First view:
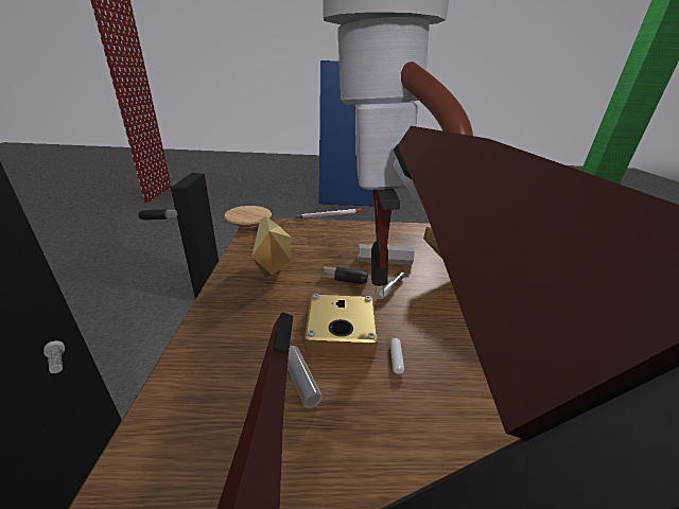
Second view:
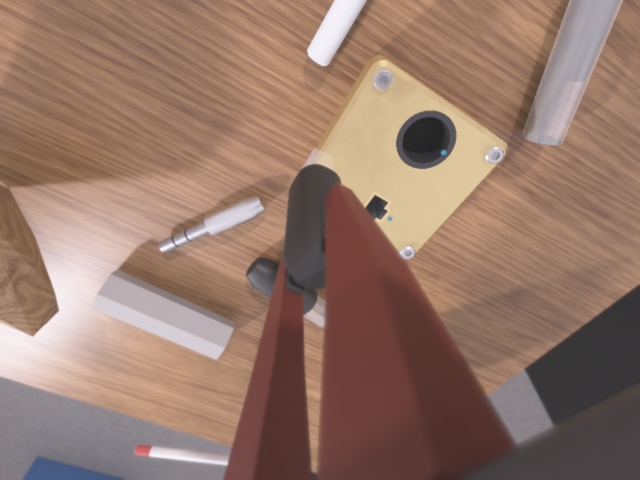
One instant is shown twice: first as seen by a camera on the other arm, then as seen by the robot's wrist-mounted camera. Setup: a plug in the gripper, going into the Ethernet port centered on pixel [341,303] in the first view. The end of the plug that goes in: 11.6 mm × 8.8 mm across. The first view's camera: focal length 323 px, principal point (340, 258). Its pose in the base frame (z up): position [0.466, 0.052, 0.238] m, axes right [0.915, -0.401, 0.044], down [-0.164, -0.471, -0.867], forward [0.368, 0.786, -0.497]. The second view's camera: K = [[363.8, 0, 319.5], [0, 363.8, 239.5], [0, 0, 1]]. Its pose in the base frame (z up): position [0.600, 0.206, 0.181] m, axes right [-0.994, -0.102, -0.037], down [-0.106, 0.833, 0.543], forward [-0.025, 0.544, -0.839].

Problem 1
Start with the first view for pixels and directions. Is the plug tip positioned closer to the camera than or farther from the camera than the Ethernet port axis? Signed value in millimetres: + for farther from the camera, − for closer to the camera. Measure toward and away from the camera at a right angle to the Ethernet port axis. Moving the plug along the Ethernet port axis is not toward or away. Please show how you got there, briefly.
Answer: The first view: leading end at (379, 295), Ethernet port at (341, 303)
The second view: leading end at (314, 165), Ethernet port at (373, 209)
Let g be the gap along the axis, d the offset away from the first view's camera, and s the offset to the right in the first view
s ≈ 34.6 mm
In the first view it looks 9.3 mm out along the axis: 0.79 g + 0.61 d - 0.04 s = 9.3
In the second view it looks -16.7 mm across the axis (right is positive): -0.76 d - 0.65 s = -16.7
Solving: g = 19.4 mm, d = -7.6 mm
So: -7.6

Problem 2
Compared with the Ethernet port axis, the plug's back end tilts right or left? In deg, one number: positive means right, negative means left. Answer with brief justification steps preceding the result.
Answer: Leading end at (379, 295)
20 mm back along its center line: (379, 276)
If it were straight, that would be at (381, 277)
The difference has a component of 2.3 px left
At about 1.15 px/mm, that's 2.3 / 1.15 = 2.0 mm
Its back end leans asin(2.0 / 20) = 6° that way, so its leading end points right
So: -6

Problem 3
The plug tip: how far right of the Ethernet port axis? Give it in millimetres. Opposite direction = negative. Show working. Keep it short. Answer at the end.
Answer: Leading end at (379, 295), Ethernet port at (341, 303)
Gap along the axis ≈ 19.6 mm
Pushed straight in, it lands at (377, 312)
Its miss has a component of 36.5 px right
Scale that way ≈ 1.05 px/mm
Offset = 36.5 / 1.05 = 34.8 mm
So: 34.8
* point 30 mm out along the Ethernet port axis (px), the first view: (342, 277)
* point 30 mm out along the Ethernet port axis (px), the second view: (380, 249)
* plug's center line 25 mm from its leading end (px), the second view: (315, 206)
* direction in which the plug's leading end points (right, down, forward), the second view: [-0.02, -0.61, 0.79]
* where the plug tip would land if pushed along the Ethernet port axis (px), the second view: (317, 146)
